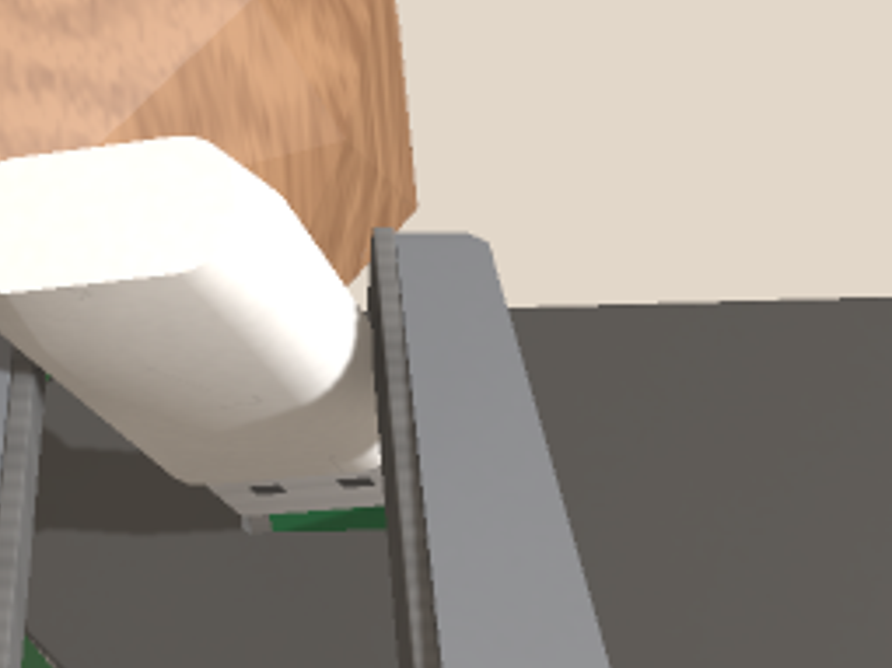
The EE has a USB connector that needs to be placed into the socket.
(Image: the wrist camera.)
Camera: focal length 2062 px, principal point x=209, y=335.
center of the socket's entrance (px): x=337, y=492
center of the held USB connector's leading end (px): x=335, y=474
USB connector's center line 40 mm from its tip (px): x=110, y=233
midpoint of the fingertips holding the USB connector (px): x=209, y=262
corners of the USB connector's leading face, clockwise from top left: x=239, y=447, x=431, y=430, x=433, y=502, x=240, y=517
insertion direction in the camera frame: [0.08, 0.34, 0.94]
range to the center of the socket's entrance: 13.4 cm
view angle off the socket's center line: 15°
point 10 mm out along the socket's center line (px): x=333, y=448
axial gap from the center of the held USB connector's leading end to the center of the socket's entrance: 8.2 mm
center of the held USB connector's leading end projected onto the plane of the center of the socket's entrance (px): x=338, y=509

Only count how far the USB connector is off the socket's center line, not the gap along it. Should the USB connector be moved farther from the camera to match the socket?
Yes

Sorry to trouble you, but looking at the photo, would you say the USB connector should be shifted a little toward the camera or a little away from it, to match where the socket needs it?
away

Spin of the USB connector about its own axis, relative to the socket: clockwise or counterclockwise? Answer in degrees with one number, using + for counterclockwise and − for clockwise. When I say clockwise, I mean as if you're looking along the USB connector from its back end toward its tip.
0
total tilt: 13°
